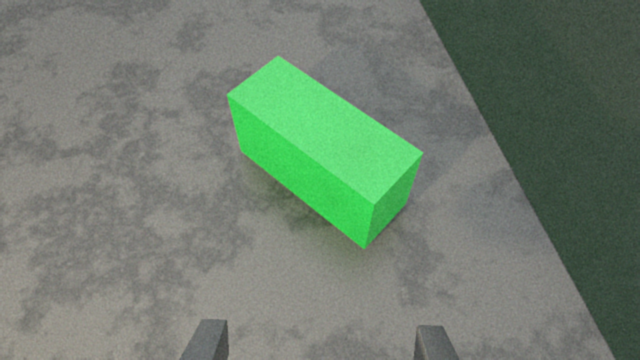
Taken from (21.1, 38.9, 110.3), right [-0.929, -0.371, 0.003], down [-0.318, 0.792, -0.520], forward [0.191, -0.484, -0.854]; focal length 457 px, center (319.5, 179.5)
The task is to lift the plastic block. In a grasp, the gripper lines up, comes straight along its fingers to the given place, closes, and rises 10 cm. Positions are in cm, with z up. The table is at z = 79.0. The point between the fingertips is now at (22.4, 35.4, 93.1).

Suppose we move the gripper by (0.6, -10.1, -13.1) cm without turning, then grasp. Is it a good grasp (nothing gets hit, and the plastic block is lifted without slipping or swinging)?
No

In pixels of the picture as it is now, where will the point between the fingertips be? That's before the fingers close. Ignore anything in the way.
(364, 241)

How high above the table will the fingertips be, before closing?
1.0 cm
